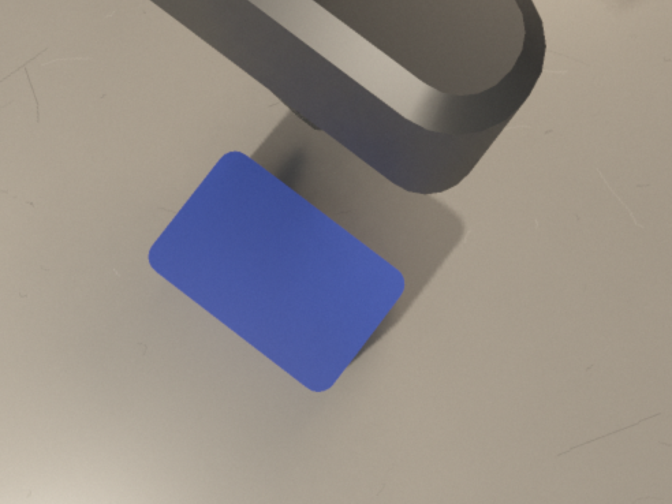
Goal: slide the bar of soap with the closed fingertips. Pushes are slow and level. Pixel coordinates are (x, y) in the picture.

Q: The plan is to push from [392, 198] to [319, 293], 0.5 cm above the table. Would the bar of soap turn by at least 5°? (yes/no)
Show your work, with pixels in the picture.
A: In the picture, it goes mostly down.
The center of mass is at [281, 272].
The push's line passes right of the center of mass.
Pushing down, right of the center of mass, turns it clockwise.
Answer: yes
